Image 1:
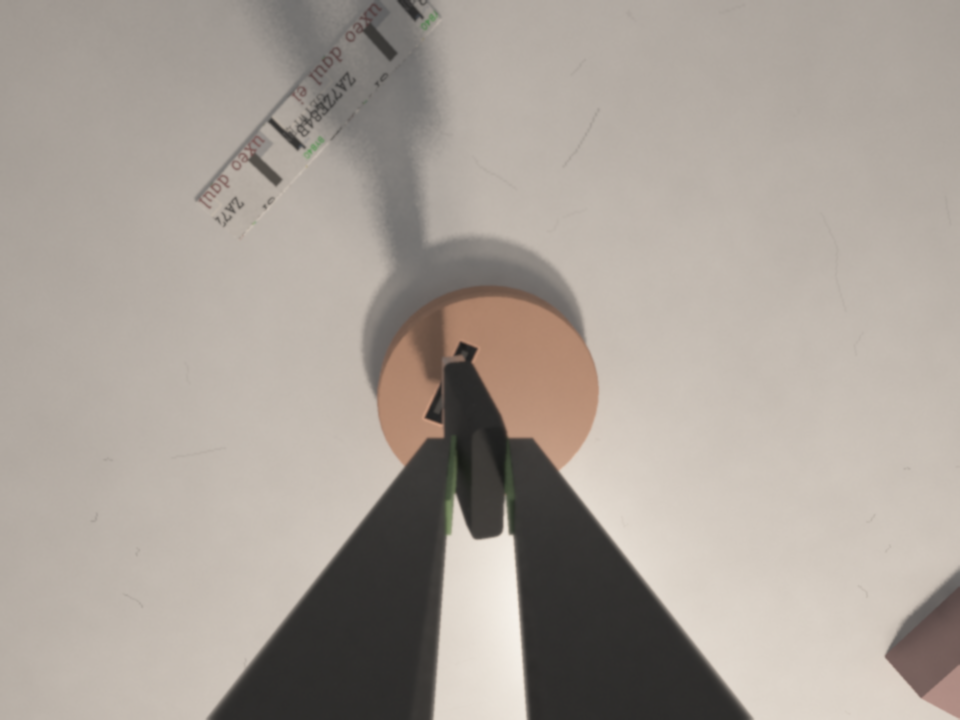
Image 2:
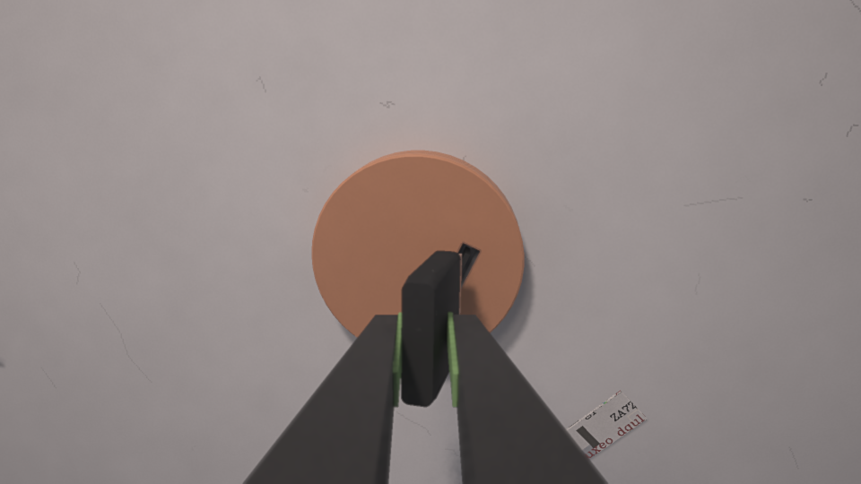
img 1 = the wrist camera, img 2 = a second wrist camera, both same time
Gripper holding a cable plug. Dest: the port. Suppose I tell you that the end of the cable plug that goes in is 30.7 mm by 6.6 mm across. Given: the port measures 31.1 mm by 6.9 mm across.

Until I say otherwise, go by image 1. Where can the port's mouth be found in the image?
(450, 383)
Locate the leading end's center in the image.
(452, 399)
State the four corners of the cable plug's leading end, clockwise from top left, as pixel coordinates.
(441, 356), (462, 355), (462, 439), (442, 441)
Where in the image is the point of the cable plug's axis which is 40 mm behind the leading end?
(482, 472)
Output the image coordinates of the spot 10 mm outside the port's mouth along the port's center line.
(451, 395)
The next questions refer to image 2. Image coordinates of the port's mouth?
(452, 283)
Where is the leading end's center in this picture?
(451, 296)
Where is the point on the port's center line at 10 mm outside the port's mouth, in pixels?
(451, 293)
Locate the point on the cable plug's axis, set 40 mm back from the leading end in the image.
(422, 338)
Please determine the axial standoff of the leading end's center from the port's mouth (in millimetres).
13 mm
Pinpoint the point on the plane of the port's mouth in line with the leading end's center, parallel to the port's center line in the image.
(452, 283)
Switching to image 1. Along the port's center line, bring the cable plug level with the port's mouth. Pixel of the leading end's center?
(450, 383)
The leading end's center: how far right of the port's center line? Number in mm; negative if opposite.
0
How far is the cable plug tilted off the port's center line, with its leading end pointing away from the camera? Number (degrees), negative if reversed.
-5.2
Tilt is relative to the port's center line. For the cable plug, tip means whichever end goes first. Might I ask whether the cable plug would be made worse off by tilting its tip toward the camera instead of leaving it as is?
Yes
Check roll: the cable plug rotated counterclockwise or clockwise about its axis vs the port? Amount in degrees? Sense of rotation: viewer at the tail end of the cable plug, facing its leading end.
counterclockwise, 24.7 deg
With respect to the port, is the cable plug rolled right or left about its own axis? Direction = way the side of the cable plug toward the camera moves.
left
